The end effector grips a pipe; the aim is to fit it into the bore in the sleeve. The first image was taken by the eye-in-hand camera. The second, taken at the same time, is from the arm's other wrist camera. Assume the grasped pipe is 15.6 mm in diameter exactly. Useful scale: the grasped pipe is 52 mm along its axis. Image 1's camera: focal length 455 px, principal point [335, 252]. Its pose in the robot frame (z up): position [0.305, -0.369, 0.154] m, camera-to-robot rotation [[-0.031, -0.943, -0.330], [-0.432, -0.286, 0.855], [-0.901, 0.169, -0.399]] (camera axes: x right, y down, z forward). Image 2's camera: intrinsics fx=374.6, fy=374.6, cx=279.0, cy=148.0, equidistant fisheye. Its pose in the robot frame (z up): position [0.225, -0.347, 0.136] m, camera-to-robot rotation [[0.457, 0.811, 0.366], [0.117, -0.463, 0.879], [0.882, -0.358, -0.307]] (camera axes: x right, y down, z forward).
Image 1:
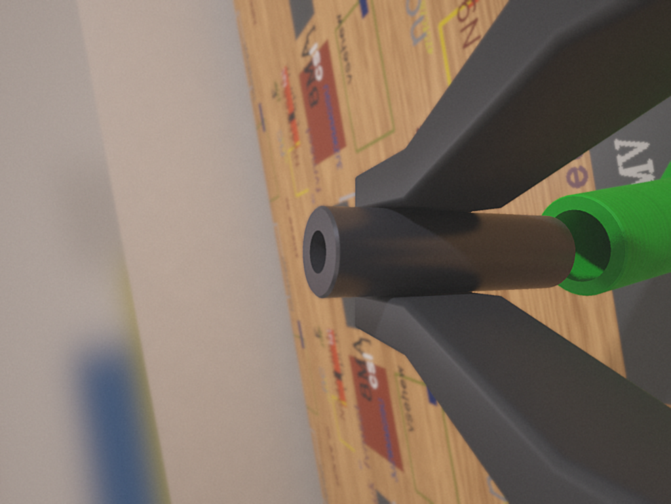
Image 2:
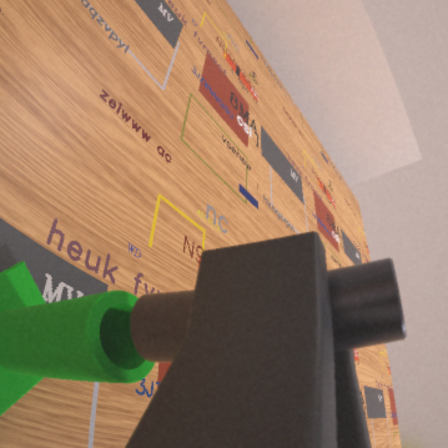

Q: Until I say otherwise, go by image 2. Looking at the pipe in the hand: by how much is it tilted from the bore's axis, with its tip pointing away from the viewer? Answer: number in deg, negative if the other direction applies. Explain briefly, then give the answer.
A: If it were straight, the pipe would be seen about 46° from end-on
It's seen about 54° from end-on
Its rear end leans 54 - 46 = 8° away from the viewer, so its tip points toward the viewer
=> -8

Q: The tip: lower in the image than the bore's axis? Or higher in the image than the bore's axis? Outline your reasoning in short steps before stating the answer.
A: Tip at [152, 327], bore at [126, 336]
Gap along the axis ≈ 8.3 mm
Pushed straight in, it lands at [127, 330]
Its miss has a component of 5.5 px toward the top of the picture
Scale that way ≈ 4.2 px/mm
Offset = 5.5 / 4.2 = 1.3 mm
=> Higher

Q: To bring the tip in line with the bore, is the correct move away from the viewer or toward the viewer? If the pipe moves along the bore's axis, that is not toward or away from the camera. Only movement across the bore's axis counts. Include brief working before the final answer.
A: Image 2: tip at [152, 327], bore at [126, 336]
Image 1: tip at [542, 252], bore at [575, 245]
Let g be the gap along the axis, d the offset away from image 2's camera, and s the offset downward in image 2
s ≈ -1.3 mm
In image 2 it looks 6.0 mm out along the axis: 0.66 g + 0.75 d + 0.01 s = 6.0
In image 1 it looks -0.4 mm across the axis (down is positive): -0.97 d - 0.25 s = -0.4
Solving: g = 8.3 mm, d = 0.7 mm
=> Toward

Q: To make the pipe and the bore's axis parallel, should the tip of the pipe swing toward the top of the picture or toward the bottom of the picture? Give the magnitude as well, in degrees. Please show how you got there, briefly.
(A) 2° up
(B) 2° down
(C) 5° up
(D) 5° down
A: Tip at [152, 327]
50 mm back along its center line: [388, 300]
If it were straight, that would be at [379, 279]
The difference has a component of 23.3 px toward the bottom of the picture
At about 5.64 px/mm, that's 23.3 / 5.64 = 4.1 mm
Its rear end leans asin(4.1 / 50) = 5° that way, so its tip points toward the top of the picture
=> D

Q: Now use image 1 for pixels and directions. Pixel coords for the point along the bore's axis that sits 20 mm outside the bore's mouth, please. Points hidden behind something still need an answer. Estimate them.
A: [507, 262]

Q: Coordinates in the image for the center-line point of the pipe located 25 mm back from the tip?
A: [448, 252]

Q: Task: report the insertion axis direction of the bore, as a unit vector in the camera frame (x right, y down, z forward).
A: [0.90, -0.17, 0.40]

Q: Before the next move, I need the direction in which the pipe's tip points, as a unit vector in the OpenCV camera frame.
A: [0.91, 0.00, 0.42]

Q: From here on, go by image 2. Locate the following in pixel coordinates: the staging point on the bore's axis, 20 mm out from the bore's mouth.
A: [191, 328]

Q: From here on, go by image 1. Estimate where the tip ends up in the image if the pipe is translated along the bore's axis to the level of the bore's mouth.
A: [569, 245]

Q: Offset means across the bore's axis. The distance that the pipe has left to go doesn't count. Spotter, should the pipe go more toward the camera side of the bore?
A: Yes

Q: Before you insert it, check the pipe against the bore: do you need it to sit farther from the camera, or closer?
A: Closer

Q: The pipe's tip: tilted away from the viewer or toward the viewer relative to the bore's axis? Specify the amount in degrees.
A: 3° away

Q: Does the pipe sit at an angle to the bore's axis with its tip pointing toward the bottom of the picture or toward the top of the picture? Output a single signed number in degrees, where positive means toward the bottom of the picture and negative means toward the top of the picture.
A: 9
